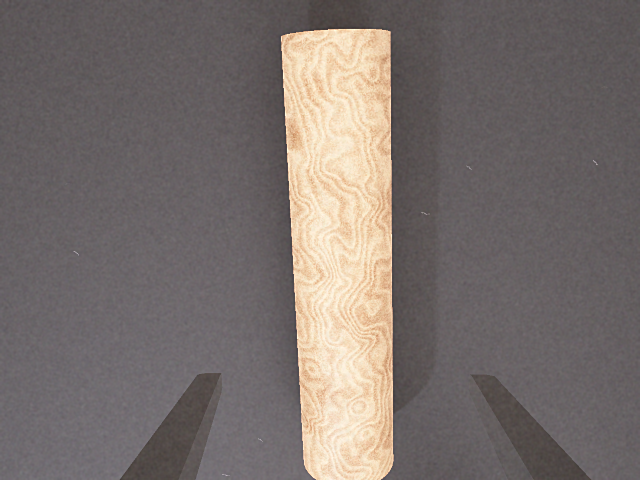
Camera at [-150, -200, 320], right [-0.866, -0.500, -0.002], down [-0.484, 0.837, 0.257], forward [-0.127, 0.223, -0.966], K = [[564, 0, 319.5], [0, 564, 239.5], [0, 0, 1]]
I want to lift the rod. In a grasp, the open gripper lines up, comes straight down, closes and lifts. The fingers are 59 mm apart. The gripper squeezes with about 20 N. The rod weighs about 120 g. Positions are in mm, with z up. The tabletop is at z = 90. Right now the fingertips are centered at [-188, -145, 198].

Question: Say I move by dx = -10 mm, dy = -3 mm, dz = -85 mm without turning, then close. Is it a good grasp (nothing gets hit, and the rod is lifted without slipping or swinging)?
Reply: Yes

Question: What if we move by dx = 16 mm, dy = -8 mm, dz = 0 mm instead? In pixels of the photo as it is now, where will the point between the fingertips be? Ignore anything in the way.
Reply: [306, 322]

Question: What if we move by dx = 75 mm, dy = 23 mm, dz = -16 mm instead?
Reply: [47, 287]

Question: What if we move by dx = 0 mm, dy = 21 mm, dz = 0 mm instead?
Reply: [301, 448]

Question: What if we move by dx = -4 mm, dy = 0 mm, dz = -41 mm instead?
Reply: [350, 320]
